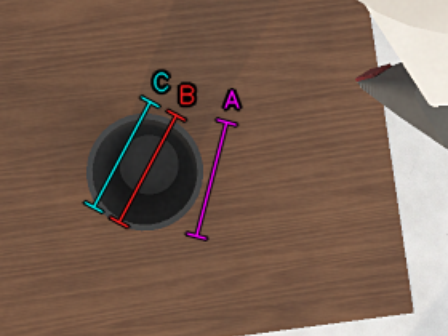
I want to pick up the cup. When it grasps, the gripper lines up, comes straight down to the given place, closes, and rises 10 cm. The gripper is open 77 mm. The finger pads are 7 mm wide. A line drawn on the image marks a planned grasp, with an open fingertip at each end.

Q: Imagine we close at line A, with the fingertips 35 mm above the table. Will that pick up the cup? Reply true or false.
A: false
